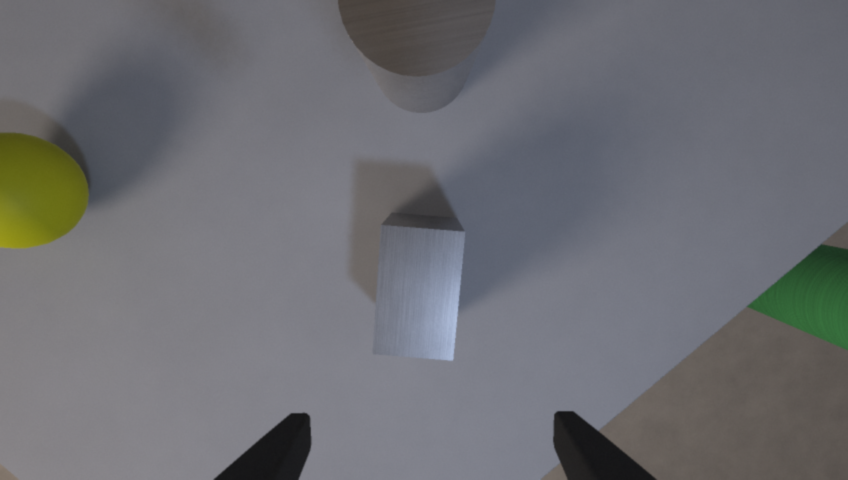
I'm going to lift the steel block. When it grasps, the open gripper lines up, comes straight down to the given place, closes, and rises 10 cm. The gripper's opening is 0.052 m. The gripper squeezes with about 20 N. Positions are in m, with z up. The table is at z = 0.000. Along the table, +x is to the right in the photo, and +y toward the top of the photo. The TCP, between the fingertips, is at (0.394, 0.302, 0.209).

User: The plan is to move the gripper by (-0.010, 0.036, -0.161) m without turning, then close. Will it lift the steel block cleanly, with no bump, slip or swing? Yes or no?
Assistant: No

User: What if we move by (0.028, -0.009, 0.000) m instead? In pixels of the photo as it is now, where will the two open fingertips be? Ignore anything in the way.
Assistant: (440, 471) and (681, 469)
